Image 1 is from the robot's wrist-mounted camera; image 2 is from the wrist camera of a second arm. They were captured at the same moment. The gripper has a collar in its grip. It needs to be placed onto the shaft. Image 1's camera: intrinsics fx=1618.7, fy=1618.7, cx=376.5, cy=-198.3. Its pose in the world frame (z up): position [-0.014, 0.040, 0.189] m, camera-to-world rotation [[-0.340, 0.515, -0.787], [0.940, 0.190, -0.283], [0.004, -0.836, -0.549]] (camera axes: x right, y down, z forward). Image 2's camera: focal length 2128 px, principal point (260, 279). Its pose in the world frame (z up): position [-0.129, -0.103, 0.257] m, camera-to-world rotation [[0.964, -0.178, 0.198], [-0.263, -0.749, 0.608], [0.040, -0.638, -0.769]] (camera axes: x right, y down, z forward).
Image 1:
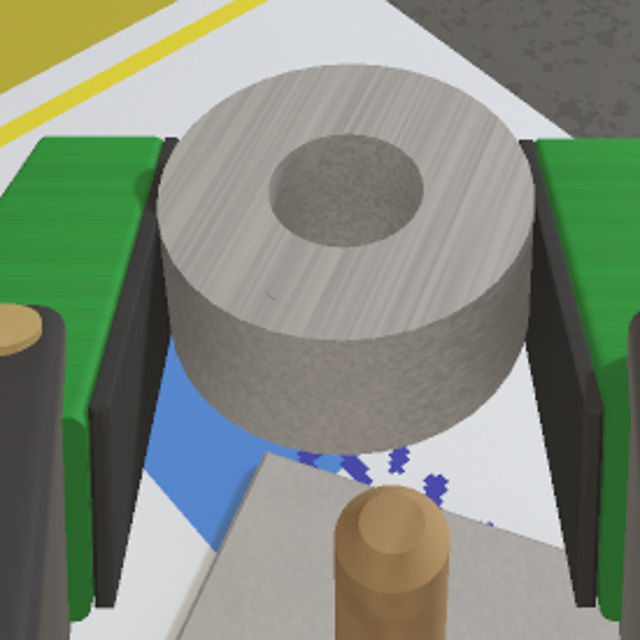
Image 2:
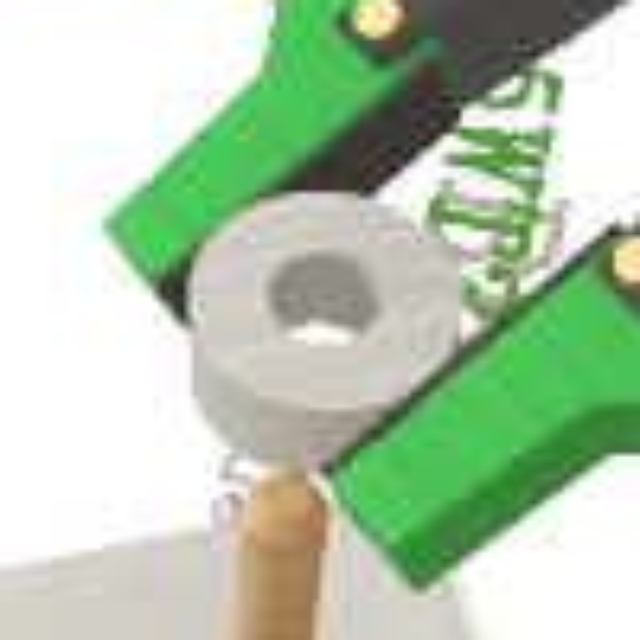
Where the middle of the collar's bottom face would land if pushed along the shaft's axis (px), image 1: (351, 523)
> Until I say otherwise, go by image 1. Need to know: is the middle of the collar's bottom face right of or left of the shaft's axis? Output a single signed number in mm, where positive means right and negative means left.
-3.2
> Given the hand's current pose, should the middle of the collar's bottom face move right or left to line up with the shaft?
Right
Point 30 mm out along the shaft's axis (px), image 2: (301, 321)
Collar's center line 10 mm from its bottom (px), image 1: (346, 200)
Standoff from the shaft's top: 26.2 mm
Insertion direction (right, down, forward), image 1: [0.00, 0.84, 0.55]
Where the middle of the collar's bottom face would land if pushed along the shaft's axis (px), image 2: (304, 520)
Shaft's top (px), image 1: (392, 522)
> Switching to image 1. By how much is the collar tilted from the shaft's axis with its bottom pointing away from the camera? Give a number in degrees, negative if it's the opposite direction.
-2
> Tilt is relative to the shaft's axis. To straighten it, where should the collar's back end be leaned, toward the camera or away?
It should be leaned toward the camera.
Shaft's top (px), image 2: (285, 498)
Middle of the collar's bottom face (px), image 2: (319, 367)
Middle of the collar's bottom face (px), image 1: (350, 303)
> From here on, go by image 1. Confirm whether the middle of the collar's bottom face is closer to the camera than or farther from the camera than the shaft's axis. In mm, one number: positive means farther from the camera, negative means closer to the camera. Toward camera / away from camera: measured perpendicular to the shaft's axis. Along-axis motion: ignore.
-0.1
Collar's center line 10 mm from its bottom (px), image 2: (324, 304)
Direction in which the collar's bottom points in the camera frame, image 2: [-0.03, 0.61, 0.79]
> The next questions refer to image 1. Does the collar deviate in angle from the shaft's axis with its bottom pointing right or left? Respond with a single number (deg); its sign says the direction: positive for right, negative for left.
1
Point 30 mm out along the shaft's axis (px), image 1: (396, 266)
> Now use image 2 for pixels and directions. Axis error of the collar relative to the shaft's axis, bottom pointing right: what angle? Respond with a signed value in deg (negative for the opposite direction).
0
